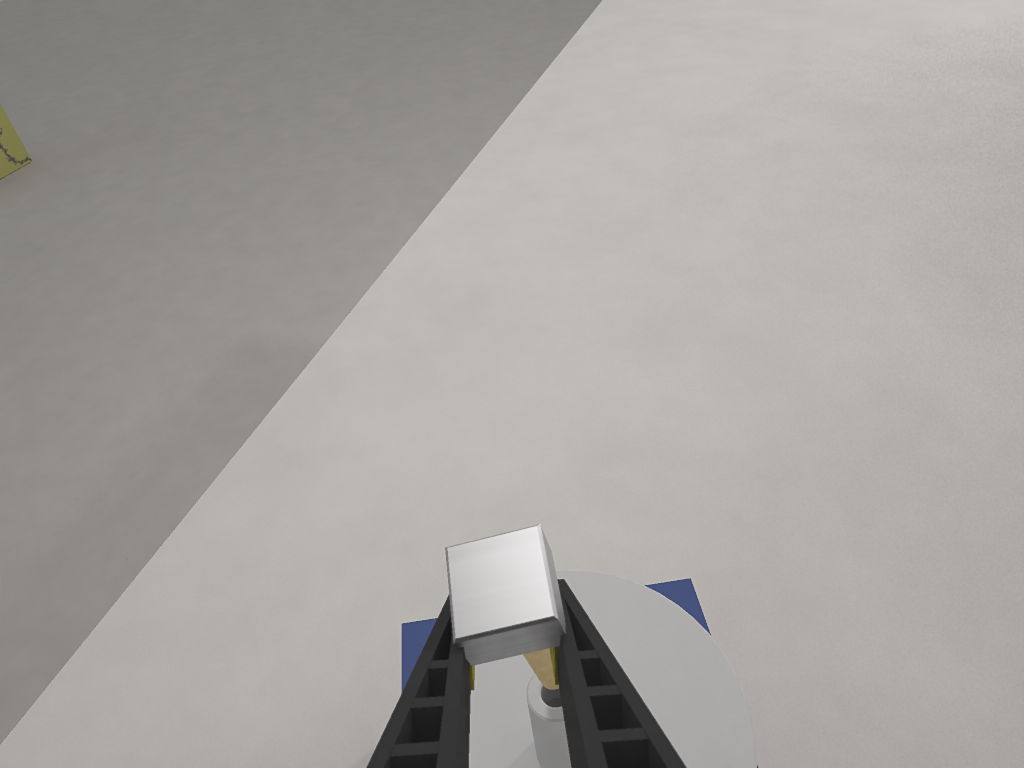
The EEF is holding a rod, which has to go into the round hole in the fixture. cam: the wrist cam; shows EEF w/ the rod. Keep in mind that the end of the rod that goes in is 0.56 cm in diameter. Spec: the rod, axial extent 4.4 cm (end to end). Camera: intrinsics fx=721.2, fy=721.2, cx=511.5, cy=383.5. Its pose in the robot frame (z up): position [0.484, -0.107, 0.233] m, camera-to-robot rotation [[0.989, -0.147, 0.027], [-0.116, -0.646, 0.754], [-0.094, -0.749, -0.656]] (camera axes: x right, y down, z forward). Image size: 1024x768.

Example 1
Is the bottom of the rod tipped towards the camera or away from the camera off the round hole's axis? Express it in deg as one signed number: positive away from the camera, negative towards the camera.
+9
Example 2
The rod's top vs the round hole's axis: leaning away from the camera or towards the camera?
Towards
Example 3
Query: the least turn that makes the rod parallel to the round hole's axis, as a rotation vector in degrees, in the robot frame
[-8, 9, 0]
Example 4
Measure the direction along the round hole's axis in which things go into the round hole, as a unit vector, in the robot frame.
[0.00, 0.00, -1.00]
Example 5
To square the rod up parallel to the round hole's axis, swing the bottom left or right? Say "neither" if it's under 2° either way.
Left
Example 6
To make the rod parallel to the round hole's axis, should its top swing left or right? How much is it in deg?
8° right
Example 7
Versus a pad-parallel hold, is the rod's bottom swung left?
No
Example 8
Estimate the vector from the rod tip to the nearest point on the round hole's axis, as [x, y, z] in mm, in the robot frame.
[0.0, -0.1, 0.0]
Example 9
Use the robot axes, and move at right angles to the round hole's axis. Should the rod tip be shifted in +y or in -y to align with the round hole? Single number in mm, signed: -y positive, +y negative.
+0.1
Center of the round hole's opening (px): (555, 691)
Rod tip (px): (553, 674)
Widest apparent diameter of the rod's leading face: 30 px
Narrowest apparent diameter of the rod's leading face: 28 px
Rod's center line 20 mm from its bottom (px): (531, 637)
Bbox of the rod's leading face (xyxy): [539, 659, 567, 689]
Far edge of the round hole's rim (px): (553, 677)
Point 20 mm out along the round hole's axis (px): (549, 639)
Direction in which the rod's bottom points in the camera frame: [0.23, 0.61, 0.76]
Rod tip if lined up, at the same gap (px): (553, 674)
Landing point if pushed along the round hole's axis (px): (555, 691)
